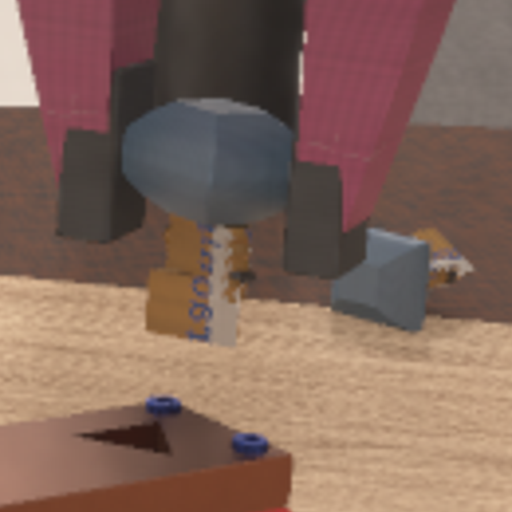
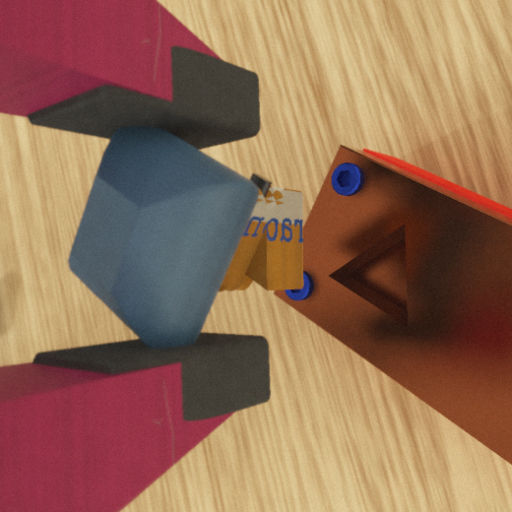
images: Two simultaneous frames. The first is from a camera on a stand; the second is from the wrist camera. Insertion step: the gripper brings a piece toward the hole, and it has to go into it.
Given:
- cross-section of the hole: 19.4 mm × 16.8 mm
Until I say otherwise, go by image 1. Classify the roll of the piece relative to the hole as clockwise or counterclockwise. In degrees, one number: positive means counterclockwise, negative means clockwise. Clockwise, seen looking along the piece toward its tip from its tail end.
-1
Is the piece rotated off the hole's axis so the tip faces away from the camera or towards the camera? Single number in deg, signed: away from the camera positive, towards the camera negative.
0
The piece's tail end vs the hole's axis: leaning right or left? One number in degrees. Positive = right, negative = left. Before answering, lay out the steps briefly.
Tip at [200, 334]
30 mm back along its center line: [215, 167]
If it were straight, that would be at [214, 167]
The difference has a component of 1.0 px right
At about 5.78 px/mm, that's 1.0 / 5.78 = 0.2 mm
Its tail end leans asin(0.2 / 30) = 0° that way
=> 0
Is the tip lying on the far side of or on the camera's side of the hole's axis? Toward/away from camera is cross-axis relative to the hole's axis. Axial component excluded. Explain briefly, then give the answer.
Image 1: tip at [200, 334], hole at [134, 437]
Image 2: tip at [281, 240], hole at [378, 275]
Let g be the gap along the axis, d the offset away from image 1's camera, and s the offset to the right in image 1
s ≈ 10.1 mm
In image 1 it looks 18.8 mm out along the axis: 0.95 g + 0.3 d = 18.8
In image 2 it looks 16.8 mm out along the axis: 0.44 g + 0.85 d + 0.28 s = 16.8
Solving: g = 17.5 mm, d = 7.4 mm
=> far side
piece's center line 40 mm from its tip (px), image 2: [108, 232]
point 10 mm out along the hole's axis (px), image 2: [353, 276]
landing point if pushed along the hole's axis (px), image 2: [330, 242]
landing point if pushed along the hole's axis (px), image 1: [192, 429]
